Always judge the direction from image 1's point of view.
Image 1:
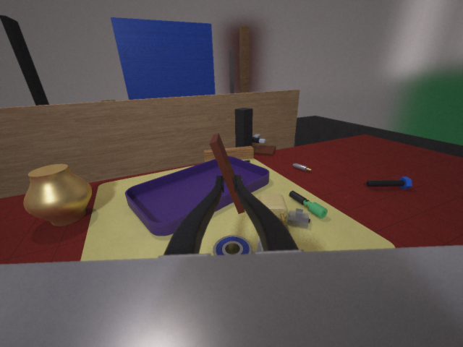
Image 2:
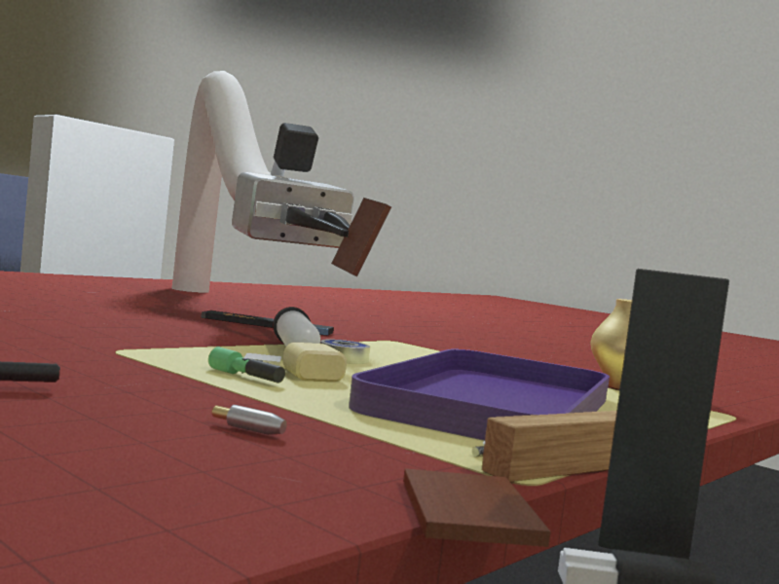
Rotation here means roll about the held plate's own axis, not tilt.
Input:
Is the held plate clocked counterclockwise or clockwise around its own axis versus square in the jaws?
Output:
Counterclockwise

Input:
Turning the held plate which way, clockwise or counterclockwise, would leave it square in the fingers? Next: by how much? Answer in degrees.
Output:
18.8 degrees clockwise
